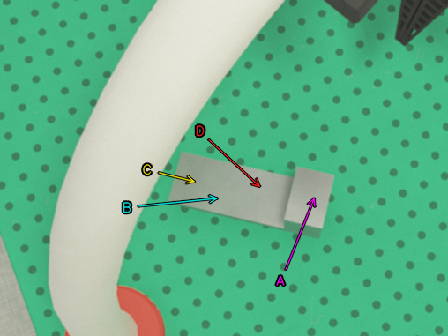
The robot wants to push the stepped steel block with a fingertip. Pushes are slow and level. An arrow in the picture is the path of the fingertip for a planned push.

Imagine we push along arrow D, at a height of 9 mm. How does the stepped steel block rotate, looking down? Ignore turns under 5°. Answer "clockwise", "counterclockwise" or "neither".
counterclockwise
